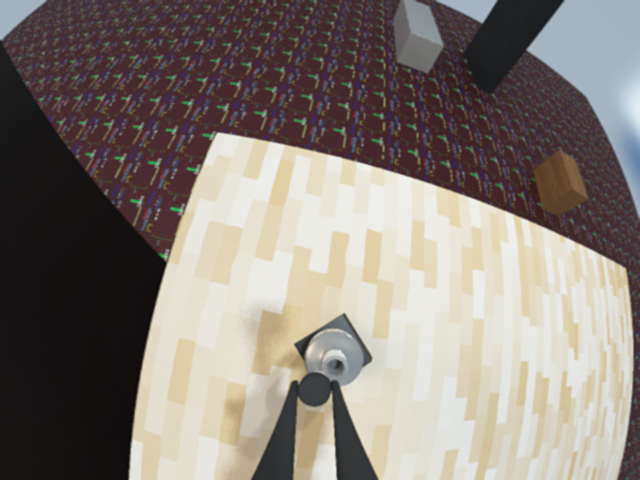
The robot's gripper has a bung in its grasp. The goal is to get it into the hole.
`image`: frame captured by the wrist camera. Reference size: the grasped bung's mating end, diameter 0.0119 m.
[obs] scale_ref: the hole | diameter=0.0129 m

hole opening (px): (335,367)
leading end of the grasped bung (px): (318,379)
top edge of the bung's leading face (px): (318,370)
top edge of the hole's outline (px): (335,359)
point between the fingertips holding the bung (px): (314,382)
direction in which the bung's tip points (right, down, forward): [0.08, 0.23, 0.97]

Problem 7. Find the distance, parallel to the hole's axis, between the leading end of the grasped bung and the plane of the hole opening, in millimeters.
Hard to tell when looking along the axis: about 17 to 40 mm. A look from the side would help.
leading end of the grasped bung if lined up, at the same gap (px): (337,378)
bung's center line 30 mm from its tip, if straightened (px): (316,392)
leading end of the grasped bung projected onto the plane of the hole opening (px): (319,368)

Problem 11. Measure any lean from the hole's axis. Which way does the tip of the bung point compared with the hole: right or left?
Right

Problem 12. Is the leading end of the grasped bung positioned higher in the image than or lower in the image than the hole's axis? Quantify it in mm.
lower, 0.3 mm
